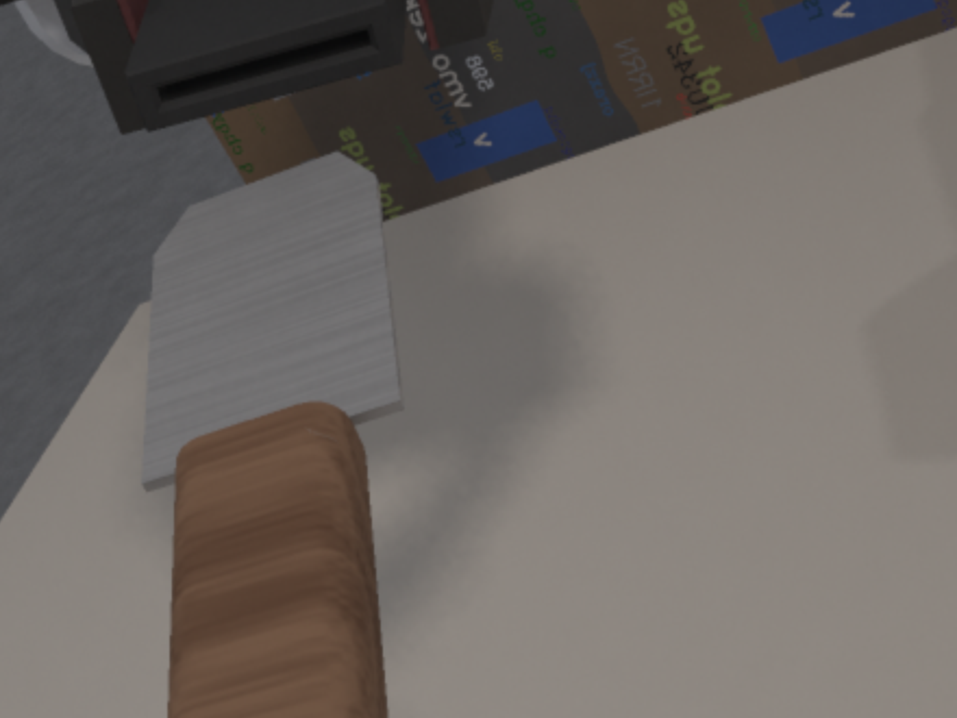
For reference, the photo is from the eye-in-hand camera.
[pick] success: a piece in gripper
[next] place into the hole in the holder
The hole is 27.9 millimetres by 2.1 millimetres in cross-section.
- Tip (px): [263, 181]
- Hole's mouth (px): [261, 69]
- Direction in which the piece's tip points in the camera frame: [-0.01, -0.74, 0.68]
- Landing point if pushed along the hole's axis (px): [279, 93]
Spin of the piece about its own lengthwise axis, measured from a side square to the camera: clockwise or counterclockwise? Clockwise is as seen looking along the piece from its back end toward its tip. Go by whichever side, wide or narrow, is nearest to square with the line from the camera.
Counterclockwise
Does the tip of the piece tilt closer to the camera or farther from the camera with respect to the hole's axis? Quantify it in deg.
3° closer
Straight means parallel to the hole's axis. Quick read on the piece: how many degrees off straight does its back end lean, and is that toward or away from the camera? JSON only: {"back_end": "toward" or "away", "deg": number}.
{"back_end": "away", "deg": 3}
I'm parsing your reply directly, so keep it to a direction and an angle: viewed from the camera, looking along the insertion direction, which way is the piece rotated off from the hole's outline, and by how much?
counterclockwise 4°
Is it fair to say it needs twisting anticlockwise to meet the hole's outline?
No
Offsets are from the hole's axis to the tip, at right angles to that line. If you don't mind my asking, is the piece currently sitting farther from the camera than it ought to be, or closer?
farther
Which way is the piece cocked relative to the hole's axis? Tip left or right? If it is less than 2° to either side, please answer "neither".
Left
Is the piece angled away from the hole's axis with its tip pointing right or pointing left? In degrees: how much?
6° left
